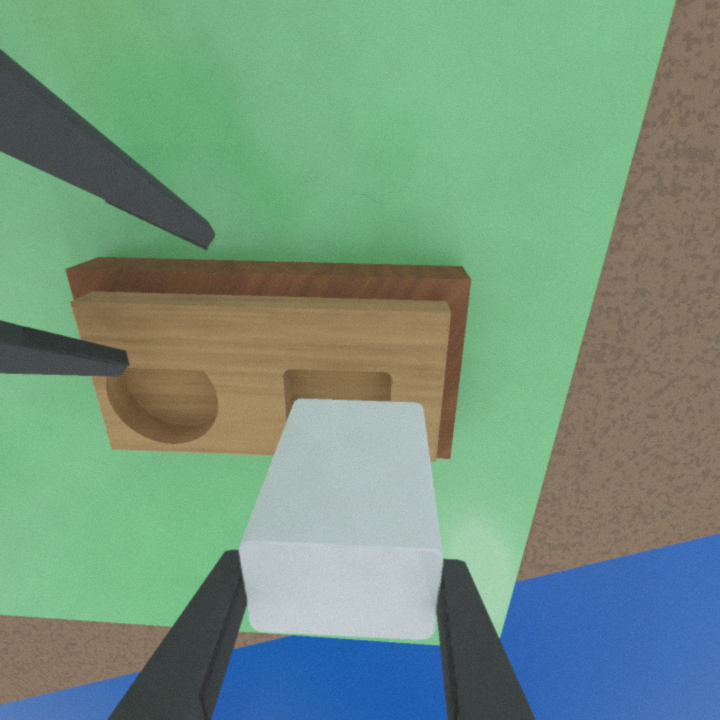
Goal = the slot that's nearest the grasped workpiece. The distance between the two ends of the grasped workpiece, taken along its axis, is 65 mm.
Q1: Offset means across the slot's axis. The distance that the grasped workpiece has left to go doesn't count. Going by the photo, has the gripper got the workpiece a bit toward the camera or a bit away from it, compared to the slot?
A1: A bit toward the camera, 6.9 mm.
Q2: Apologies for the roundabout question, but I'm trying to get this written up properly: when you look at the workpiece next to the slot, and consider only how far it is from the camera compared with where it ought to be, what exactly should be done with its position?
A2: Move it farther from the camera
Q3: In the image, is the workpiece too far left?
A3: No
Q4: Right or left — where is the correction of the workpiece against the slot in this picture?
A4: Left
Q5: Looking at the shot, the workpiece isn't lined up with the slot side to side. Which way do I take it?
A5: Left
